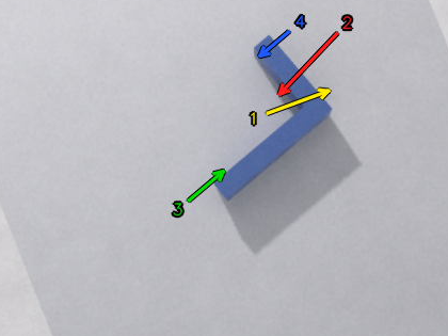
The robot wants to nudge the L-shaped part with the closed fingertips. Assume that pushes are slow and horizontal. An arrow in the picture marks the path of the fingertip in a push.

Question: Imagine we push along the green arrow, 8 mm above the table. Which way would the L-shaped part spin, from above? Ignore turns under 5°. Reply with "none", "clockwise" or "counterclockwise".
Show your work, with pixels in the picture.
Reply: The push goes from [188, 200] to [223, 171].
In the picture, it goes mostly right.
The center of mass is at [277, 122].
The push's line passes through the center of mass.
Pushing right, through the center of mass, slides it with almost no turn.
Answer: none
